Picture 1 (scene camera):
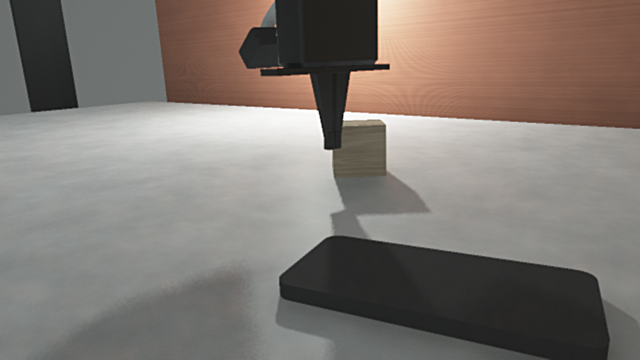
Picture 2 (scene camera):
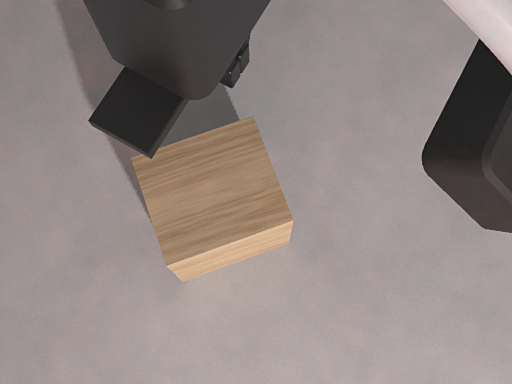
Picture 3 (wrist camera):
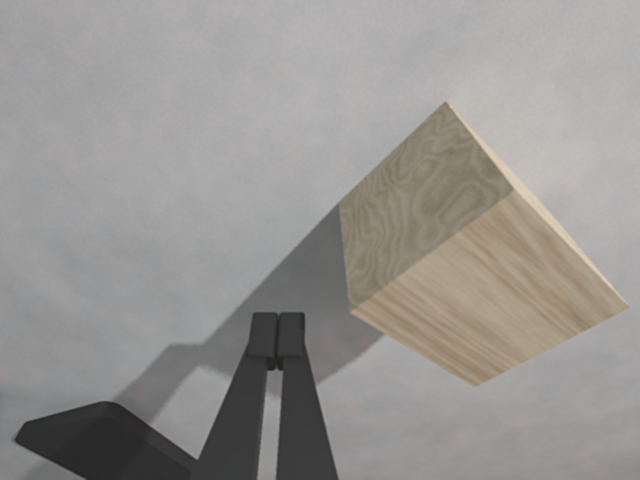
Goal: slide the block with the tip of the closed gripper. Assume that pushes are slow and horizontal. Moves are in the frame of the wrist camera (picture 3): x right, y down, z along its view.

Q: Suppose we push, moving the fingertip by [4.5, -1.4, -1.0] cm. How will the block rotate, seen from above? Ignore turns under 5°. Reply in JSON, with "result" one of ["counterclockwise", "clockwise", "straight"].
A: {"result": "straight"}

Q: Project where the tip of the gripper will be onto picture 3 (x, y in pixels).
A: [428, 278]

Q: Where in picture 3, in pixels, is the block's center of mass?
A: [460, 245]
